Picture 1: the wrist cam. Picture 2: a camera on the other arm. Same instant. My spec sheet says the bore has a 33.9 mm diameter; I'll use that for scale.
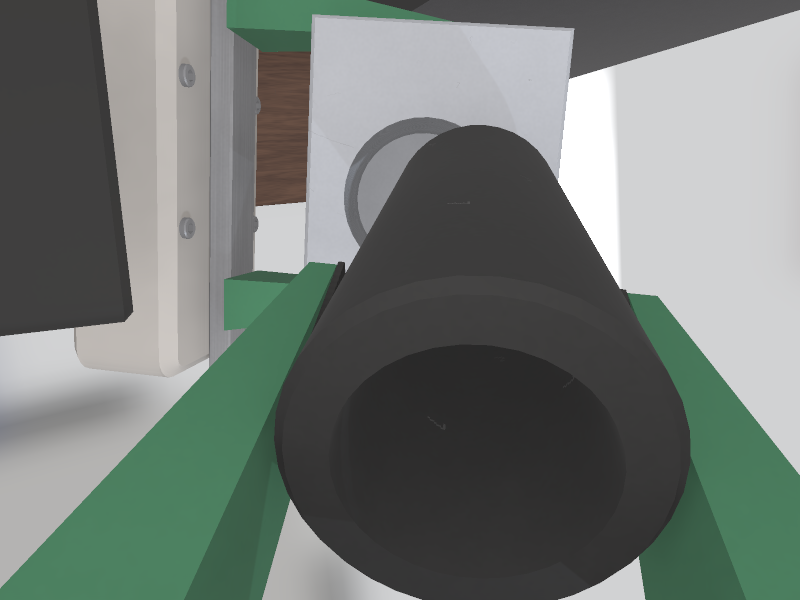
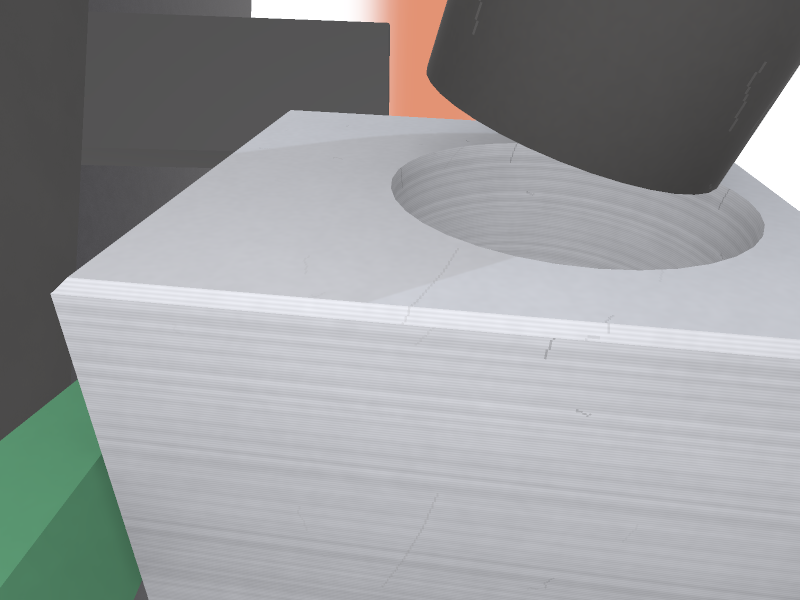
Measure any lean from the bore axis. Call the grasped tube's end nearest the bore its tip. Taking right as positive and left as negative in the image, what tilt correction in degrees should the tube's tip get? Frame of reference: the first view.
-5°
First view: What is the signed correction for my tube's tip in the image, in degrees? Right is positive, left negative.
-5°
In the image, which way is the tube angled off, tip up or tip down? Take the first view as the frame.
Tip up
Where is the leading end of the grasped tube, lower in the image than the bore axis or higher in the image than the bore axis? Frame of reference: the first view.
Lower
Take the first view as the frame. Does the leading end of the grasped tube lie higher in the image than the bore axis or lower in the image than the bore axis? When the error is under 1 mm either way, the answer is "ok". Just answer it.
Lower
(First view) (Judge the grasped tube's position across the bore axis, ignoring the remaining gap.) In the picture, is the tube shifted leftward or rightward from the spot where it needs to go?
It's shifted rightward.
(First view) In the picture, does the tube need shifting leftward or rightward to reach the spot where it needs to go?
It needs shifting leftward.
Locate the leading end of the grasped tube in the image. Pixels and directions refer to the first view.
(475, 208)
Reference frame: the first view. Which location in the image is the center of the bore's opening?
(423, 199)
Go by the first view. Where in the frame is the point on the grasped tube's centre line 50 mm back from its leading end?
(474, 314)
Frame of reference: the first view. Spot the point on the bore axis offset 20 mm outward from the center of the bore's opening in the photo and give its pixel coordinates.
(423, 198)
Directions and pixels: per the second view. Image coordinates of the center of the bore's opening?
(566, 189)
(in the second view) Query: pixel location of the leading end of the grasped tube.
(570, 117)
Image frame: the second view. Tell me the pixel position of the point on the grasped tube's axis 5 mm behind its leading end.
(592, 70)
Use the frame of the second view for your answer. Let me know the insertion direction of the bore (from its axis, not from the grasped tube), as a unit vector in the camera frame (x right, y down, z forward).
[-0.03, 0.86, 0.50]
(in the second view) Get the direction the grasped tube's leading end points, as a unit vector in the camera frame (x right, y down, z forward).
[-0.28, 0.77, 0.57]
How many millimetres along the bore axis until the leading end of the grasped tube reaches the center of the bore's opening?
5 mm
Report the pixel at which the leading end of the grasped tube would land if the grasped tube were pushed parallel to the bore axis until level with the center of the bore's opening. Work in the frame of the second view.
(563, 158)
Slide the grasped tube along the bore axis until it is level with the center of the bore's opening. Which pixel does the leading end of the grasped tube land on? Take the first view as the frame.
(473, 208)
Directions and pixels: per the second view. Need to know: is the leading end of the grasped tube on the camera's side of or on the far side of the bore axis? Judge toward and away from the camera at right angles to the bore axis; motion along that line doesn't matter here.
Far side
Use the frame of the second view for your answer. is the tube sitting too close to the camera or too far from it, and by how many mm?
too far from the camera, 11 mm
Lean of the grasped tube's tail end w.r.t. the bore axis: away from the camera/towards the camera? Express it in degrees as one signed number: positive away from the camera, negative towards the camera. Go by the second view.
-1
